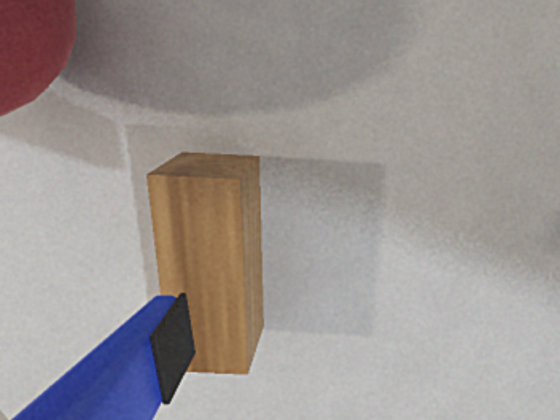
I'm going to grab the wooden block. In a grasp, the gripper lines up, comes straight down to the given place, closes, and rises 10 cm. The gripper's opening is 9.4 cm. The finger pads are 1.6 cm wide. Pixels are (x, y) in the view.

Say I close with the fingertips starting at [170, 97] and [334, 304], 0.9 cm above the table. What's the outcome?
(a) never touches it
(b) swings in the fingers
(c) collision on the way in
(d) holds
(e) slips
e
